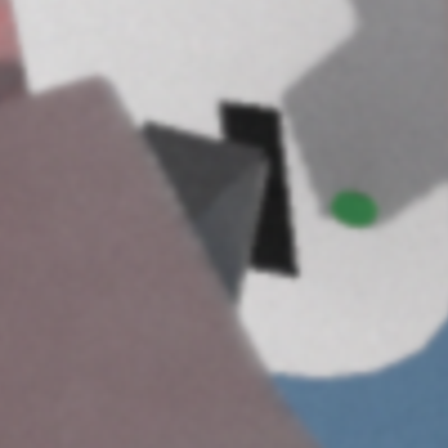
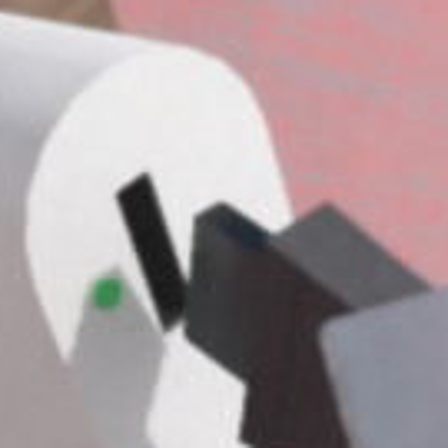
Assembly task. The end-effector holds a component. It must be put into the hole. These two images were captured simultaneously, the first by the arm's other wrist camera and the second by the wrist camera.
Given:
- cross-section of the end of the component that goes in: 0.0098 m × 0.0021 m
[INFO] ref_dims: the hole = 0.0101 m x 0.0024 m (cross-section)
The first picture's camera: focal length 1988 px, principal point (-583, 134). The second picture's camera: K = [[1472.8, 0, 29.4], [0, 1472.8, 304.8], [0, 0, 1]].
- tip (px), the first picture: (228, 246)
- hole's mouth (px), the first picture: (259, 191)
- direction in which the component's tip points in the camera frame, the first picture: [0.65, -0.32, 0.69]
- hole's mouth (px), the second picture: (156, 254)
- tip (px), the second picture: (199, 269)
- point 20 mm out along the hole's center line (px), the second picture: (416, 348)
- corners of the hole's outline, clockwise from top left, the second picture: (117, 194), (146, 173), (193, 310), (166, 331)
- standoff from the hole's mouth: 3.9 mm
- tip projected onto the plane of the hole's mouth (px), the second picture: (156, 254)
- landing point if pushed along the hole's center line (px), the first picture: (258, 191)
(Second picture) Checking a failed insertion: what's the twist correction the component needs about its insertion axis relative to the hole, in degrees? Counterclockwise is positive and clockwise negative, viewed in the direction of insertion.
8°
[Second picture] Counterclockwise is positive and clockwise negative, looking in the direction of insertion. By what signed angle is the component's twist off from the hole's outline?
-8°
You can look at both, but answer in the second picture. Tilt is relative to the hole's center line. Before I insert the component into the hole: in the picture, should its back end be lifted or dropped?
Lifted
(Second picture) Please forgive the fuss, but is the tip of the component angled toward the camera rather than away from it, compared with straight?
Yes
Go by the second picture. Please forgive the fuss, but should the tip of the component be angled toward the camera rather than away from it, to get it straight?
No
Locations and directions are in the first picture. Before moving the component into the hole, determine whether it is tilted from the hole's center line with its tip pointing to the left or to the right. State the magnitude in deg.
right, 8°
